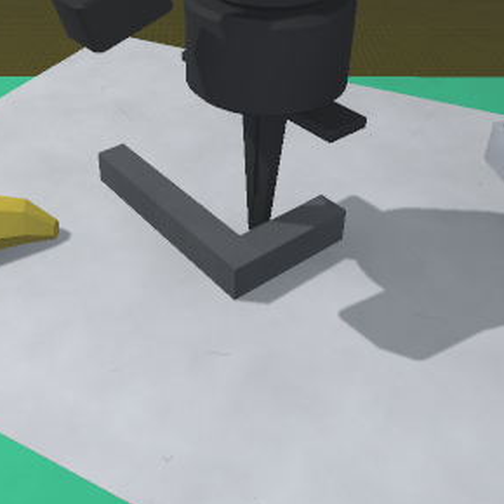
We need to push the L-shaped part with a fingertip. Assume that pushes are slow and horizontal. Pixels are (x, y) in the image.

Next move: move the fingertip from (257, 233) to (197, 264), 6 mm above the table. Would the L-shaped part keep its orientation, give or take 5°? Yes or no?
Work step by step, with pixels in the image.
In the image, it goes mostly left.
The center of mass is at (208, 219). Projected to the push's height, it's at (208, 226).
The push's line passes below the center of mass.
Pushing left, below the center of mass, turns it clockwise.
Answer: No
